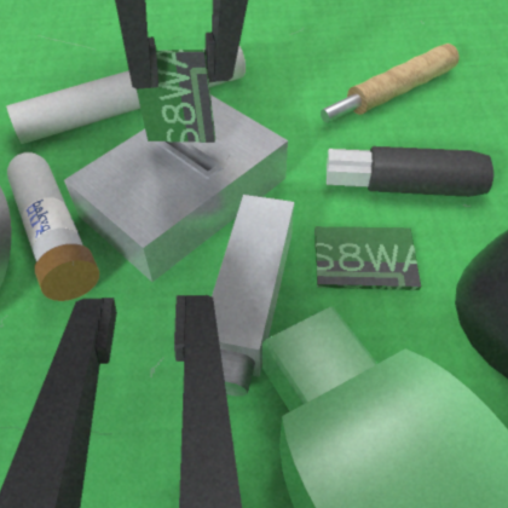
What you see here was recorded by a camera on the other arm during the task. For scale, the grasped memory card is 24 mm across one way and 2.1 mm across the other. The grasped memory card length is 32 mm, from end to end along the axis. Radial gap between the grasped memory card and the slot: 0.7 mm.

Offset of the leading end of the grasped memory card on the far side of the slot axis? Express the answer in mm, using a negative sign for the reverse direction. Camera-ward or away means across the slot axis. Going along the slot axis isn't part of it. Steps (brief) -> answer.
Lower end at (181, 140), slot at (186, 151)
Gap along the axis ≈ 2.1 mm
Pushed straight in, it lands at (182, 145)
Its miss has a component of 6.8 px farther from the camera
Scale that way ≈ 1.92 px/mm
Offset = 6.8 / 1.92 = 3.5 mm
=> 3.5
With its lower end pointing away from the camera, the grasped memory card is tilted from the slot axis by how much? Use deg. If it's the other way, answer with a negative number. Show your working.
If it were straight, the grasped memory card would be seen about 50° from end-on
It's seen about 58° from end-on
Its rear end leans 58 - 50 = 8° farther from the camera, so its lower end points closer to the camera
=> -8
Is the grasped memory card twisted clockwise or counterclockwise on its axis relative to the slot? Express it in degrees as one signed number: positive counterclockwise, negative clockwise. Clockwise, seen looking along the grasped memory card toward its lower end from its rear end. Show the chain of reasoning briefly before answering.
Across its lower end, its midline runs from (148, 140) to (215, 141)
Matched to the slot, that would run from (160, 128) to (204, 153)
So it's rolled about 36° counterclockwise
=> 36
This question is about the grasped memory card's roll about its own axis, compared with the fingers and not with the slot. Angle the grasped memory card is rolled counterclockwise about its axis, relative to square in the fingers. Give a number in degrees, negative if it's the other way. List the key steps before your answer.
Across its lower end, its midline runs from (148, 140) to (215, 141)
Square in the fingers, that would run from (147, 147) to (215, 134)
So it's rolled about 22° clockwise
=> -22
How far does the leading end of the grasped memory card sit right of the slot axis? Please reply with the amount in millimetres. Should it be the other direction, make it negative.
-1.2
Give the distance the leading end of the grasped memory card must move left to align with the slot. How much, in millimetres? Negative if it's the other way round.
-1.2
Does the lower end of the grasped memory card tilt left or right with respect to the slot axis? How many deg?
1 deg right
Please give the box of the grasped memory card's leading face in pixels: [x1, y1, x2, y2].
[147, 138, 215, 143]
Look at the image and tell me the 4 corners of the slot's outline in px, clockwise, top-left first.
(159, 137), (166, 132), (215, 166), (207, 171)
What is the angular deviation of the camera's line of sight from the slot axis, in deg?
49
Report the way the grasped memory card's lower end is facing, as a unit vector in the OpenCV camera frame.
[0.10, 0.70, 0.71]
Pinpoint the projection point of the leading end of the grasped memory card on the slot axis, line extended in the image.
(185, 146)
